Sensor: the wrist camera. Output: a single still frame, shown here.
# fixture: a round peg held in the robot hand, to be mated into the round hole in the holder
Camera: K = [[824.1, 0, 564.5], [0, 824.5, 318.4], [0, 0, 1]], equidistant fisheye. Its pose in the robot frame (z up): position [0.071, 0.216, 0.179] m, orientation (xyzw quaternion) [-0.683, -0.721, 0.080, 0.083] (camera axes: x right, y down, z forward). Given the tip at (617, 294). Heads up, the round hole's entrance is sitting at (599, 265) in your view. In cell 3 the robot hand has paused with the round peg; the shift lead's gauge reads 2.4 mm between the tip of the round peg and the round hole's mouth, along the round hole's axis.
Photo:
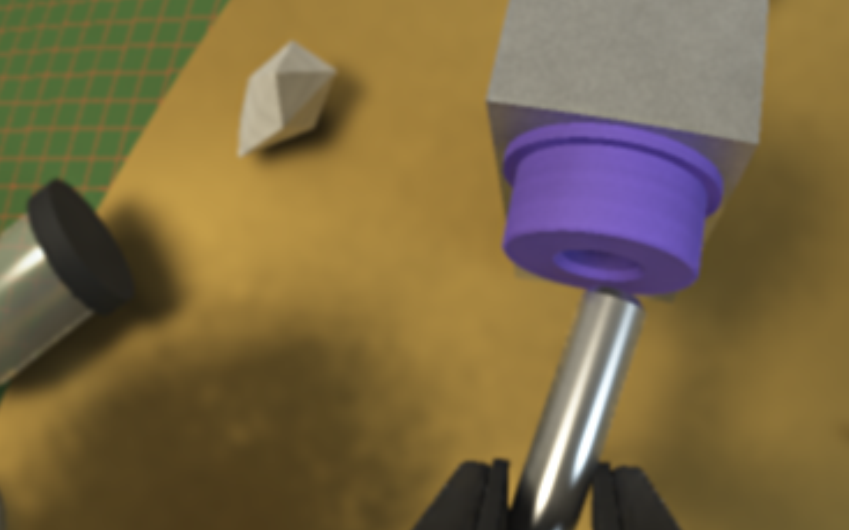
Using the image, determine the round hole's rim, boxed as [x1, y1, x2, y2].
[561, 252, 637, 278]
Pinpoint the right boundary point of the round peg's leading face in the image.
(639, 302)
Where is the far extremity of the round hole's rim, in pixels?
(598, 276)
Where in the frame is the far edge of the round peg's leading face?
(616, 299)
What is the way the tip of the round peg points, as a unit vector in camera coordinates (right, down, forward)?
[0.31, -0.94, 0.16]
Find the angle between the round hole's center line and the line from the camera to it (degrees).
73
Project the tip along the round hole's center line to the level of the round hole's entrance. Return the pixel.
(619, 278)
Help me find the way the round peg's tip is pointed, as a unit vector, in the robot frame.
[-0.96, 0.26, 0.06]
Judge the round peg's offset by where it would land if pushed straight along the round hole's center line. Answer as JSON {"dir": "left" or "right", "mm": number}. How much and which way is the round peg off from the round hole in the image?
{"dir": "right", "mm": 3.0}
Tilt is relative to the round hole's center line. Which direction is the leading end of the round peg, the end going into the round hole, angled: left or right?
right
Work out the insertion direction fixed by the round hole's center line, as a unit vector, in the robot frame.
[-0.99, 0.11, 0.00]
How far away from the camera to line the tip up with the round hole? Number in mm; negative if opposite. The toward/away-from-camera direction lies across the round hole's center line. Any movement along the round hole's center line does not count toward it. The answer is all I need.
-4.3
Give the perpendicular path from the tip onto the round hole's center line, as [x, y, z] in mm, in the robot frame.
[-0.3, -3.0, 4.3]
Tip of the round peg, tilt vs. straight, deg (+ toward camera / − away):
3°
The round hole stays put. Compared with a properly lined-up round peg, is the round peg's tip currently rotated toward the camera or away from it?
The tip is rotated 3° toward the camera.
